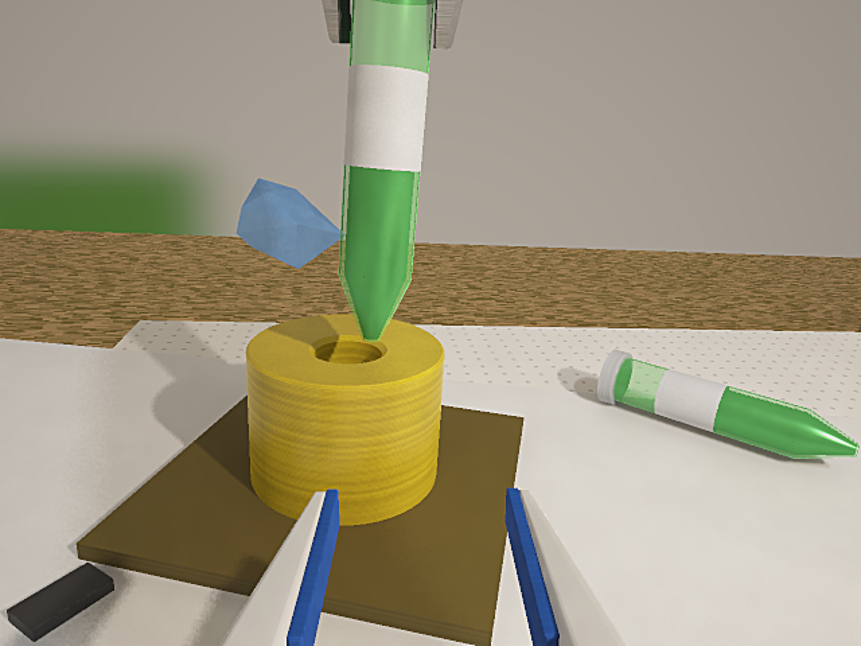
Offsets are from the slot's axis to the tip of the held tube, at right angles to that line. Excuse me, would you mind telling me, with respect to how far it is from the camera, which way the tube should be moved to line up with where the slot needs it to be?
Farther from the camera
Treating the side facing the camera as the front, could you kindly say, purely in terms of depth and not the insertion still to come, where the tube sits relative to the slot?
In front of it
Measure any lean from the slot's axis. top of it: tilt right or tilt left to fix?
left
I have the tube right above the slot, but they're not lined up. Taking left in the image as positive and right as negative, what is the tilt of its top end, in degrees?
-2°
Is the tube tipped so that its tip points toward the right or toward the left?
Its tip points toward the left.
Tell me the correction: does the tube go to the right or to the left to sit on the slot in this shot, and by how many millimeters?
To the left, 8 millimeters
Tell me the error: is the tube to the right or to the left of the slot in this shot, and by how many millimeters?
To the right, 8 millimeters
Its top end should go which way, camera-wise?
Toward the camera.
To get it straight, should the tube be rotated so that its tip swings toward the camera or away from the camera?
Away from the camera
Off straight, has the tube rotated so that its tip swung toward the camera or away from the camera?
Toward the camera
